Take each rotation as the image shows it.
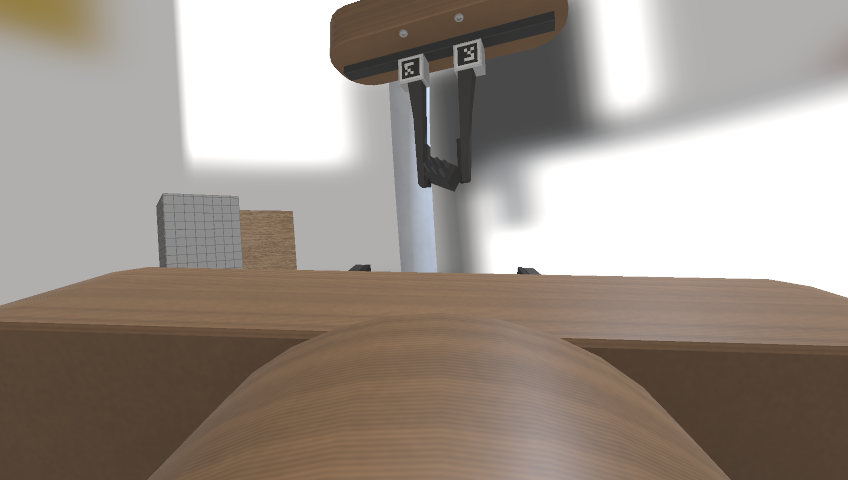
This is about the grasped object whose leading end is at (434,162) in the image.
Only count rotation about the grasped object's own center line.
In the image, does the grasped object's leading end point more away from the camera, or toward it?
toward
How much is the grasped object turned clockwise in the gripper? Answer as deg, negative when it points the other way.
26
